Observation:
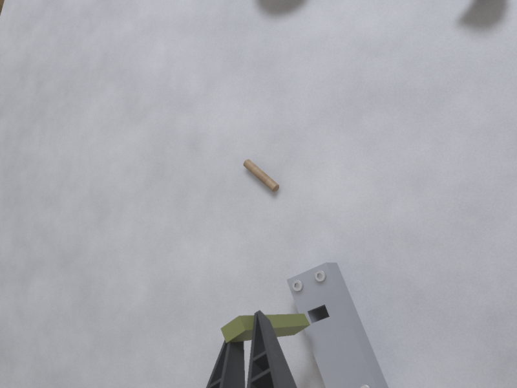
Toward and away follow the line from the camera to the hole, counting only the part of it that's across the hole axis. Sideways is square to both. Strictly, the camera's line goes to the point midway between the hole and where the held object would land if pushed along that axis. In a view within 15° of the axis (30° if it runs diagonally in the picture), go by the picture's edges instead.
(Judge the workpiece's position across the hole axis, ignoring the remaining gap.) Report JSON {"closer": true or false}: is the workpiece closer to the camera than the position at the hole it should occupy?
{"closer": false}
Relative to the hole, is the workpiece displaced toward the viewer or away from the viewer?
Away from the viewer
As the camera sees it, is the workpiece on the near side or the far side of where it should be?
the far side
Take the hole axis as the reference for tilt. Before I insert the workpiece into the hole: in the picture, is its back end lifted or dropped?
Lifted
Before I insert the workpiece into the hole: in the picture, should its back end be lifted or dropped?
Dropped
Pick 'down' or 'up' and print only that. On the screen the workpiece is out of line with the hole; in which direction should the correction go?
up
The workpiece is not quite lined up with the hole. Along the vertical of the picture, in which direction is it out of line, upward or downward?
Downward
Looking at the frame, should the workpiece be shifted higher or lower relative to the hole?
Higher
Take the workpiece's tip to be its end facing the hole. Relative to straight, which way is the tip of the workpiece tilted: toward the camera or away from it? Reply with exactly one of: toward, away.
toward
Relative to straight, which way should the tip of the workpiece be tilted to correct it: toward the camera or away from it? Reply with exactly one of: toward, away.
away
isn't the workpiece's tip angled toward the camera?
yes
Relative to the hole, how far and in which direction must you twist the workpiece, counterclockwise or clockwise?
Twist it 10° clockwise.
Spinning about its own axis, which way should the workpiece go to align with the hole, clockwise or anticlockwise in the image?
It should go clockwise.
